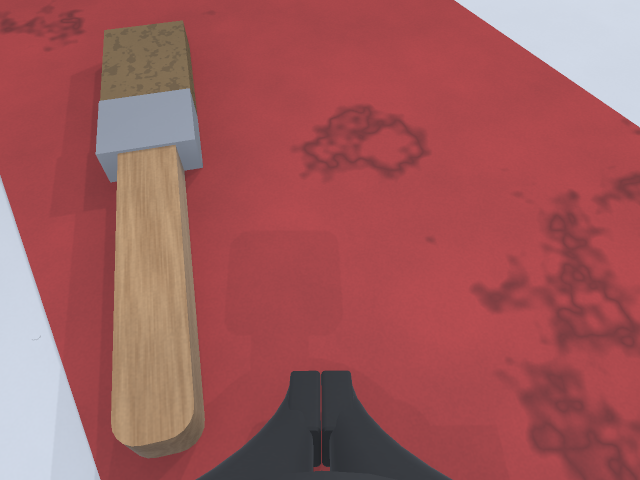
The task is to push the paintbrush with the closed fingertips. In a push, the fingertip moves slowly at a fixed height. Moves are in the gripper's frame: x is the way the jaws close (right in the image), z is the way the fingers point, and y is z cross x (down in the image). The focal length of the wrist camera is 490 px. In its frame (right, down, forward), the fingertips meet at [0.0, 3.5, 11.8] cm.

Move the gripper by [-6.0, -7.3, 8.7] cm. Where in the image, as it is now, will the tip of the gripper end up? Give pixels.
[157, 88]

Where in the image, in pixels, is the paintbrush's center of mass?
[152, 164]

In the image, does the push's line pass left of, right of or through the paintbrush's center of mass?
Right of it

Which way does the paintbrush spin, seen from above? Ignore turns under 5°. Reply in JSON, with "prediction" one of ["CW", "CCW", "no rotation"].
{"prediction": "CCW"}

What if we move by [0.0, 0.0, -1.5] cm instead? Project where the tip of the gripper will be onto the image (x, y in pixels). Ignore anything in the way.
[321, 426]
